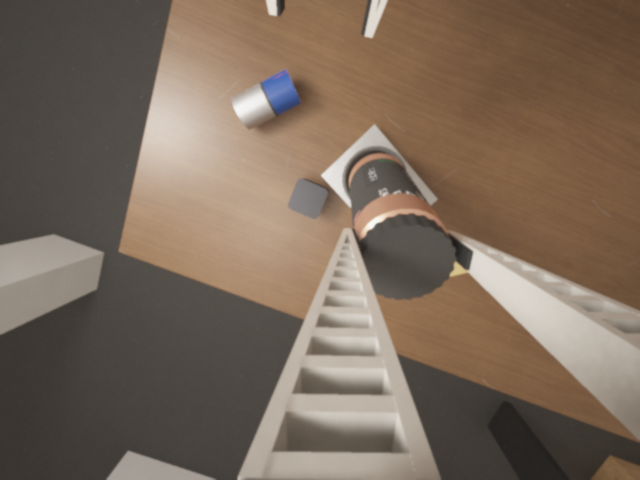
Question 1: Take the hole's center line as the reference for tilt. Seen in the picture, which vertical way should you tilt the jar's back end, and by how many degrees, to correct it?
Up, 19°
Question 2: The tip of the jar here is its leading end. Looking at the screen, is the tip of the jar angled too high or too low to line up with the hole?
Too high
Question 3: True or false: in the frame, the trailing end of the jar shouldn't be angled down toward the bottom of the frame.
True
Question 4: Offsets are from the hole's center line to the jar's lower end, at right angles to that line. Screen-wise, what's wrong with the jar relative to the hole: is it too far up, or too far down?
It's too far down on the screen.
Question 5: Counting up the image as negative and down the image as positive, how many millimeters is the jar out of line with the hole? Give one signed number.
+1.4 mm
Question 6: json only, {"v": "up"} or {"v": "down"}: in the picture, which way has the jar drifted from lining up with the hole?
{"v": "down"}
